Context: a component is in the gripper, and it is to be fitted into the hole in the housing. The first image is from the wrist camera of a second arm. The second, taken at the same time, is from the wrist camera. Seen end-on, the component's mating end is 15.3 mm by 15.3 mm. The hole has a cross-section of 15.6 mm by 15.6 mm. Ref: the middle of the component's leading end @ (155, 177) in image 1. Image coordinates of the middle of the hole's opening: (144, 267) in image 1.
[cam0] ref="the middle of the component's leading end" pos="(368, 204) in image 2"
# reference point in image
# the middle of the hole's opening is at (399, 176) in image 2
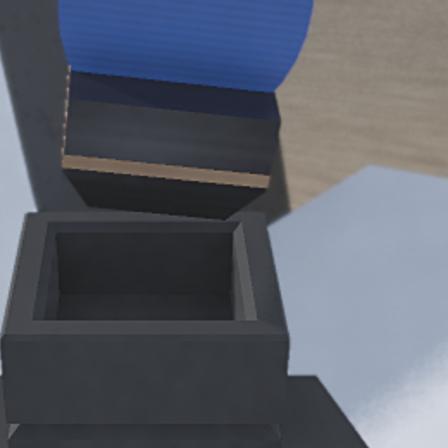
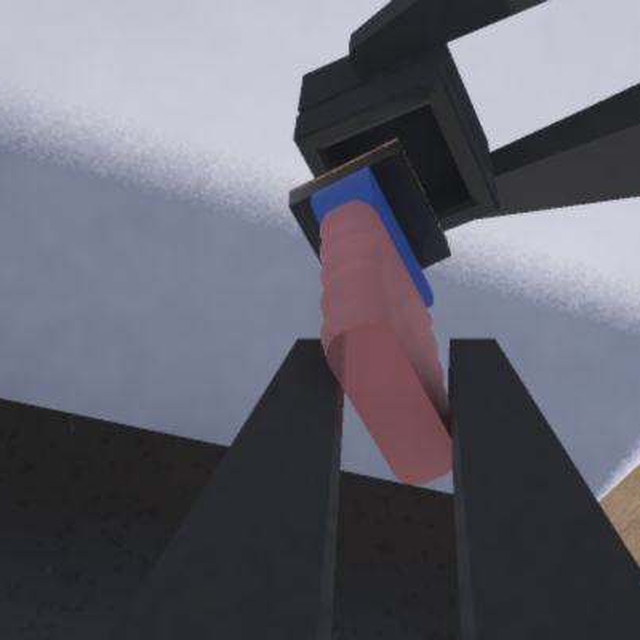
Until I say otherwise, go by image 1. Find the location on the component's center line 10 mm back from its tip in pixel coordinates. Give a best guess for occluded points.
(172, 62)

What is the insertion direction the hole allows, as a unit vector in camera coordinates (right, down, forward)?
[0.00, 0.81, 0.58]

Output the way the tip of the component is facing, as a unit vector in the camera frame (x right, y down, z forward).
[-0.12, 0.73, 0.67]

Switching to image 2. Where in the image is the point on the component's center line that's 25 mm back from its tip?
(377, 279)

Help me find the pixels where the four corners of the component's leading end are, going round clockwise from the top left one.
(313, 187), (386, 150), (421, 221), (350, 255)

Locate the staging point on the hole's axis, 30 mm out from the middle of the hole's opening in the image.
(402, 299)

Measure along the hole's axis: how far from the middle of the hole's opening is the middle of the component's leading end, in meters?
0.006 m

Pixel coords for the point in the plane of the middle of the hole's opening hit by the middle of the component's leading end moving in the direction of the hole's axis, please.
(368, 183)

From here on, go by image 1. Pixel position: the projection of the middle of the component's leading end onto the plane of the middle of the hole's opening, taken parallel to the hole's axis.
(154, 243)

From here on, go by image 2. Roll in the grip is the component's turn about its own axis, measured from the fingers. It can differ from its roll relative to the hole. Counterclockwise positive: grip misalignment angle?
+25.8°

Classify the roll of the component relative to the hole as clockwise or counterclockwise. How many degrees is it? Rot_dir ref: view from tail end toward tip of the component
1.5° counterclockwise

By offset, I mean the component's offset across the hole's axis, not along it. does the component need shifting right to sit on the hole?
yes

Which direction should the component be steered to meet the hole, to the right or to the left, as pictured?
It should be steered to the right.

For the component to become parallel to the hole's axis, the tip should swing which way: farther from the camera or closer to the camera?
closer

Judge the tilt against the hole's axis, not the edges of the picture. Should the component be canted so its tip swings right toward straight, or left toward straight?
Right

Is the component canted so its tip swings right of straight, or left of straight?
Left

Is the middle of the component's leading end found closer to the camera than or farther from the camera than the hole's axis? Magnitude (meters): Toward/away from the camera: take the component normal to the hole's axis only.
0.001 m farther

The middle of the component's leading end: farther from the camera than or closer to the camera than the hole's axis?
farther
